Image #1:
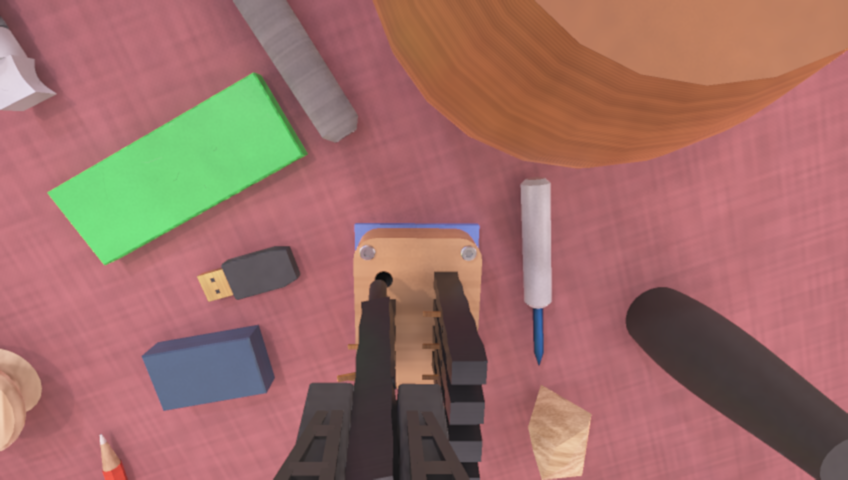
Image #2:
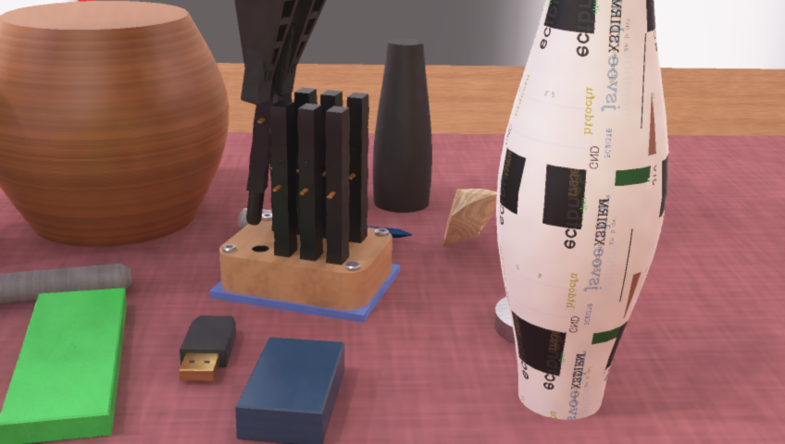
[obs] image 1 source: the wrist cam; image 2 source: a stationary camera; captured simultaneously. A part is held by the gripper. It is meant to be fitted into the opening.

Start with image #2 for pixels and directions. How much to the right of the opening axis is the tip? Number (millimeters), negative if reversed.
-2.6

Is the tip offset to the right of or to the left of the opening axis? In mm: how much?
Left, 2.6 mm

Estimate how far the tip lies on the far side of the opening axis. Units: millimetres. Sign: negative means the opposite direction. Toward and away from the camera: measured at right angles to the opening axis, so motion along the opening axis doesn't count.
-0.2

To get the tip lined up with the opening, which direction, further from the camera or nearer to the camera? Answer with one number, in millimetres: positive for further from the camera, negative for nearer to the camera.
+0.2

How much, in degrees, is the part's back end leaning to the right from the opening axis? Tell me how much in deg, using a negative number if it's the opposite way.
+8
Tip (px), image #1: [378, 285]
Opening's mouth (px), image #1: [383, 279]
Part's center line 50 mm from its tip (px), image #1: [375, 383]
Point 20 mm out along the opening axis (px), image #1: [380, 300]
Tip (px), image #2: [253, 223]
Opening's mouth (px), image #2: [260, 248]
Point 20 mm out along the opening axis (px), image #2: [259, 203]
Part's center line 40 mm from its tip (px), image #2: [263, 130]
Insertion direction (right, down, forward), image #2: [-0.02, 0.93, 0.37]
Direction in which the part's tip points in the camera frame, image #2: [-0.15, 0.92, 0.35]
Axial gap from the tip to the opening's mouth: 11.7 mm
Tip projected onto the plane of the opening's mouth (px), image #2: [254, 249]
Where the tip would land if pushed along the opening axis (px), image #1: [380, 274]

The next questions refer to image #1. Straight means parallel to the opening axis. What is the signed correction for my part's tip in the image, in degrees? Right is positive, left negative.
4°

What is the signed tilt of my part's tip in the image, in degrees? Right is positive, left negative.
-4°

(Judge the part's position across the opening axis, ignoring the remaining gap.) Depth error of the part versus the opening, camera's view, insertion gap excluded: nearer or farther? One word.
nearer

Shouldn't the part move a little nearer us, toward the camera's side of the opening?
No
